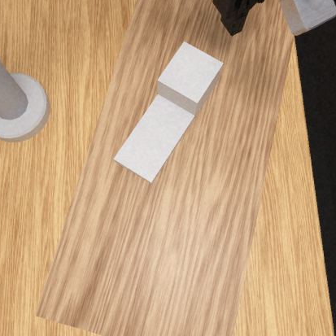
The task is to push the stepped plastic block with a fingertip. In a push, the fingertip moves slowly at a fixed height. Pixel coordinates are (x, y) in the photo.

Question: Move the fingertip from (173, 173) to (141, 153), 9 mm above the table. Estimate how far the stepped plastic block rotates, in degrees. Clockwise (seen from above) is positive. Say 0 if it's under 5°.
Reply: 23
